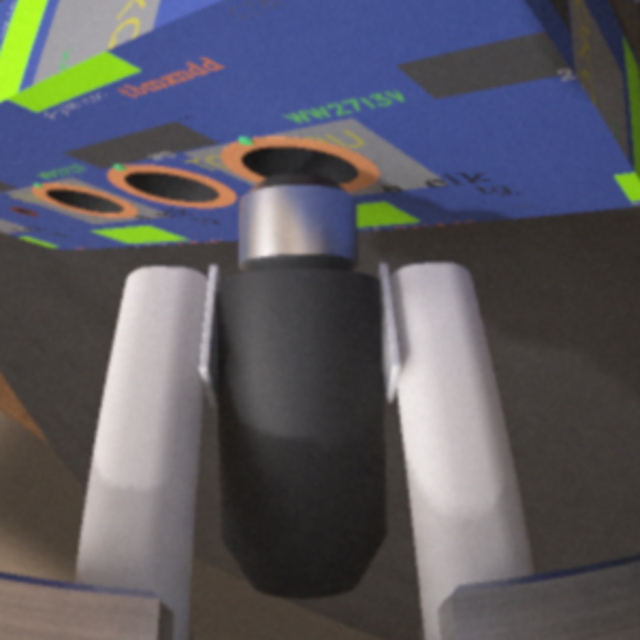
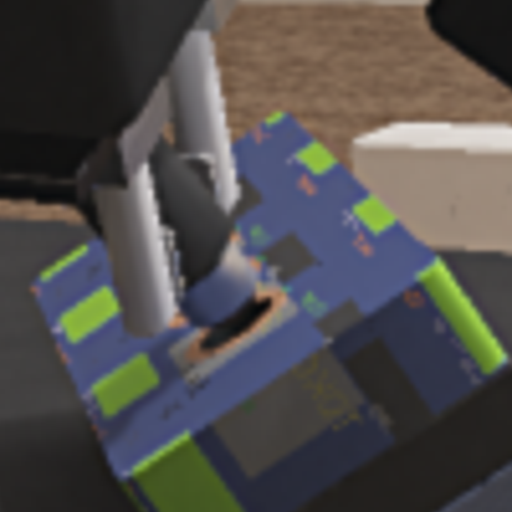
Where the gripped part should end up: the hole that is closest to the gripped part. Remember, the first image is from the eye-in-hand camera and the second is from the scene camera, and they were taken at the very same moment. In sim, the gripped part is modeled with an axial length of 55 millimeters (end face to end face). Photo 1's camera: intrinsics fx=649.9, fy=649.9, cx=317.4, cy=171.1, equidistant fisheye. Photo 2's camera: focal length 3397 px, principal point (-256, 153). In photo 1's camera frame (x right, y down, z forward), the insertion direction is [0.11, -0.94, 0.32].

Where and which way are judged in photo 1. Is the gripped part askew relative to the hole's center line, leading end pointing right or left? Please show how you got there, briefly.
Leading end at (297, 186)
50 mm back along its center line: (304, 545)
If it were straight, that would be at (254, 542)
The difference has a component of 49.2 px right
At about 7.57 px/mm, that's 49.2 / 7.57 = 6.5 mm
Its rear end leans asin(6.5 / 50) = 7° that way, so its leading end points left
Answer: left

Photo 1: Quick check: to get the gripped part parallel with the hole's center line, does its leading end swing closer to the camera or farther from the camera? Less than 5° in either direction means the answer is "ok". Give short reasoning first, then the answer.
If it were straight, the gripped part would be seen about 73° from end-on
It's seen about 72° from end-on
Its rear end leans 73 - 72 = 1° closer to the camera, so its leading end points farther from the camera
Answer: ok

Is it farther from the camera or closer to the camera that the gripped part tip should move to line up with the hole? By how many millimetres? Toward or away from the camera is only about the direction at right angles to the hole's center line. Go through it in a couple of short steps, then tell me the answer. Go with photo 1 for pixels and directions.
Photo 1: leading end at (297, 186), hole at (299, 167)
Photo 2: leading end at (231, 308), hole at (235, 324)
Let g be the gap along the axis, d the offset away from photo 1's camera, and s the offset to the right in photo 1
s ≈ 0.0 mm
In photo 1 it looks 2.7 mm out along the axis: 0.95 g + 0.33 d = 2.7
In photo 2 it looks 1.2 mm across the axis (right is positive): -0.75 d - 0.66 s = 1.2
Solving: g = 3.4 mm, d = -1.6 mm
Answer: farther, 1.6 mm
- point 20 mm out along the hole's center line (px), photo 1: (282, 303)
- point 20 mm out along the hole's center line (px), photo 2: (178, 243)
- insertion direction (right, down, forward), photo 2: [0.58, 0.80, 0.15]
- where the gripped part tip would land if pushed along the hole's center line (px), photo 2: (241, 322)
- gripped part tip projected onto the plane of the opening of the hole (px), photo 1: (300, 164)
